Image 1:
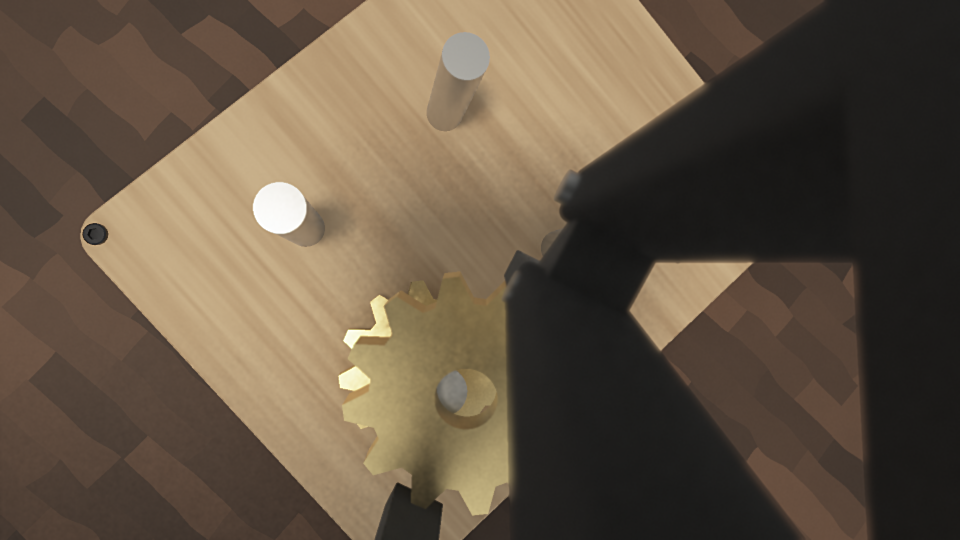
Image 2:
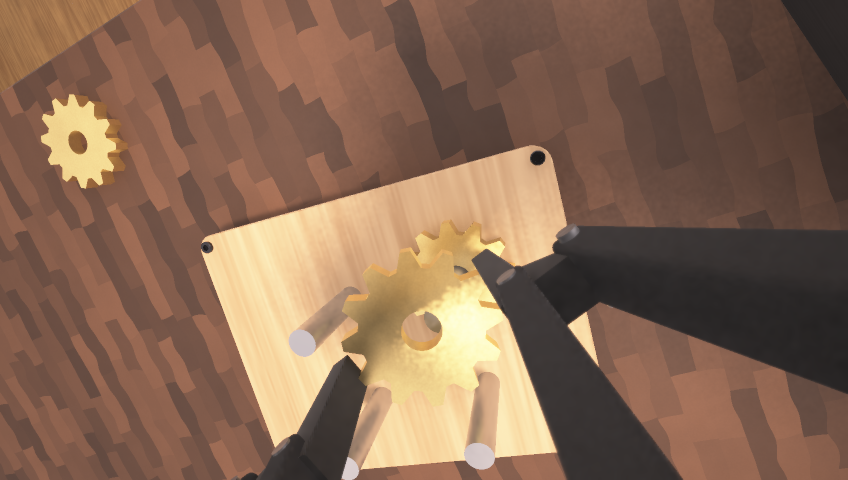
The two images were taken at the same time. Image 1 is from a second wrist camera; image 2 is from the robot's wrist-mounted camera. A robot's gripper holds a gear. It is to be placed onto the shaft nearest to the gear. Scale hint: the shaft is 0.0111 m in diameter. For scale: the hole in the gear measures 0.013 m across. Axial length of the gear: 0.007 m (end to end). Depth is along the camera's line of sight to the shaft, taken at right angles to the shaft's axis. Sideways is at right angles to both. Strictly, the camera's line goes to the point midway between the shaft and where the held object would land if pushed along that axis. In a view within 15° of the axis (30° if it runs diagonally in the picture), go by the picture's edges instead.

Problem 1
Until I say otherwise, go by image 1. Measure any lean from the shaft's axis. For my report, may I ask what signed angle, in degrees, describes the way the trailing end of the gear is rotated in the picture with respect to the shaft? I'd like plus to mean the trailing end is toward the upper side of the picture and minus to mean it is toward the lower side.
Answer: -9.7°

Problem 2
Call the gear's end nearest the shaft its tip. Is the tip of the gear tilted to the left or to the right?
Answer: The tip is tilted to the right.

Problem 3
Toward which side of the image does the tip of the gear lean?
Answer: Right

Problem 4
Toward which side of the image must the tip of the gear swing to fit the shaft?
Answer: Left

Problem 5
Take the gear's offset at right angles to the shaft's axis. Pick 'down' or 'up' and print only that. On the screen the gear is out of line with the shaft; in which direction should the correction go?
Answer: down

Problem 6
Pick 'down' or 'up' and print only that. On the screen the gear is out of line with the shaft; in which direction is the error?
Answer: up

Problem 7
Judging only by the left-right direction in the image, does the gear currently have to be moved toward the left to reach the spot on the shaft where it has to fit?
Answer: Yes

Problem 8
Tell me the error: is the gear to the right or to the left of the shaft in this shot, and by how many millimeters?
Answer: To the right, 5 millimeters
